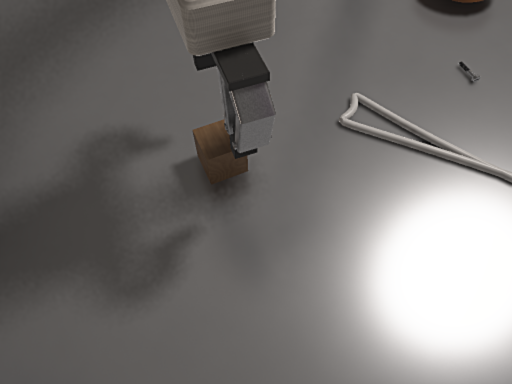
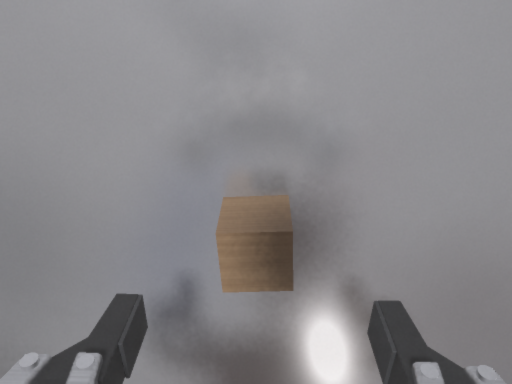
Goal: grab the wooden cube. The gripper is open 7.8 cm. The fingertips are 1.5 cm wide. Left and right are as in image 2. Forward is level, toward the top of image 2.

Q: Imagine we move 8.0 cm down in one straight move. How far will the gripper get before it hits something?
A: About 6.8 cm

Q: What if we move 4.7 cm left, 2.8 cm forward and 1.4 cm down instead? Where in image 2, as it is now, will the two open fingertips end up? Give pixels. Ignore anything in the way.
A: [12, 220] and [234, 225]

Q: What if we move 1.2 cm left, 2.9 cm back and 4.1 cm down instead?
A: [154, 292] and [315, 296]

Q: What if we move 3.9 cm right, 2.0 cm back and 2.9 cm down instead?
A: [258, 297] and [435, 301]

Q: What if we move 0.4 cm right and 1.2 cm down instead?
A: [165, 287] and [373, 292]

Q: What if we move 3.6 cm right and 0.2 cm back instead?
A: [249, 315] and [474, 321]

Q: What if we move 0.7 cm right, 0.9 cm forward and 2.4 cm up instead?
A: [142, 352] and [424, 359]

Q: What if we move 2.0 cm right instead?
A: [204, 311] and [429, 317]
